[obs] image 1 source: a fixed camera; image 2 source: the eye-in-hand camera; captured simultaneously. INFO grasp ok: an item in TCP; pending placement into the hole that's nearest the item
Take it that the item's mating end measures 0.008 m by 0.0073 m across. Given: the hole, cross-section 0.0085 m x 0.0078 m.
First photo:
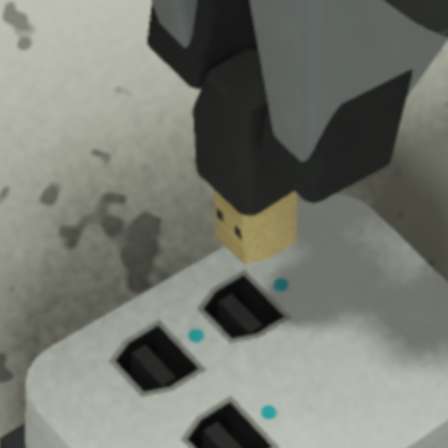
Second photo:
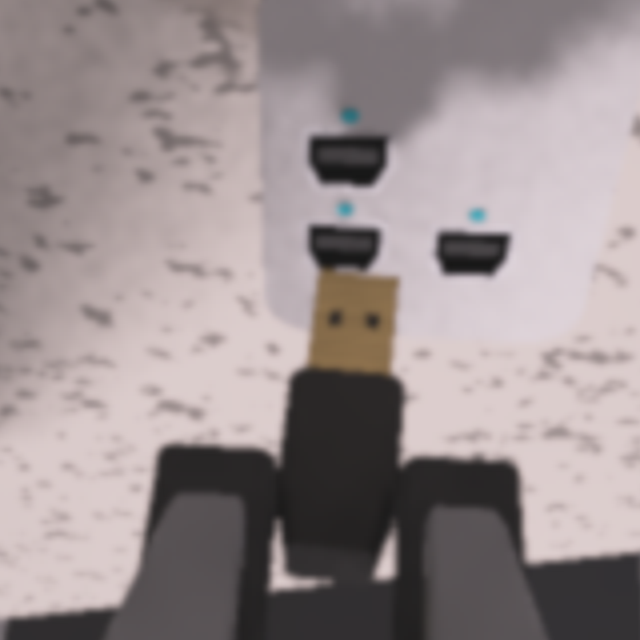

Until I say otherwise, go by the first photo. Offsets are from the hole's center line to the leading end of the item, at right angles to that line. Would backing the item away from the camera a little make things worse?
No
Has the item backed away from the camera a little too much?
No
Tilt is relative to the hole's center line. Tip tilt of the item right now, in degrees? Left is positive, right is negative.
-5°
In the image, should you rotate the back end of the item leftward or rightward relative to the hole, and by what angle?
Rightward, 5°
